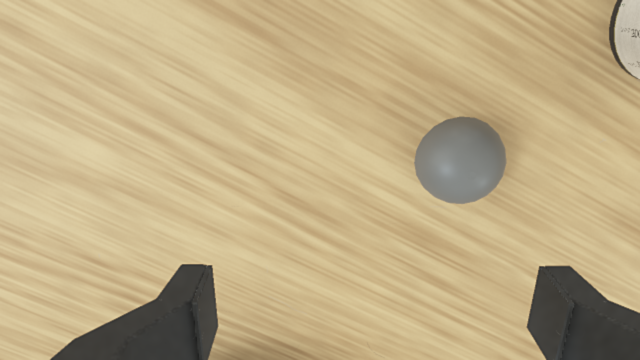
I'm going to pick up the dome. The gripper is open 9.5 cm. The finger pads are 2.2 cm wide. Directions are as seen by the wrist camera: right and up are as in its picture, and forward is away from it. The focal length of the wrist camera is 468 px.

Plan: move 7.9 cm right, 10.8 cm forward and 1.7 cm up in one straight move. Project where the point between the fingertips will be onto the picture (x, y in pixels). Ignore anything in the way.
[499, 214]

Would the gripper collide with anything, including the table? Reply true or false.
false

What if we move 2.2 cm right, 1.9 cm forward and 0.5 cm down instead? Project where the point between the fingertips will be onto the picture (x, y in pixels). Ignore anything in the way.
[433, 298]

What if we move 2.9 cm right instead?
[471, 296]

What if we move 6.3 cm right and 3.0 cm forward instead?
[538, 276]
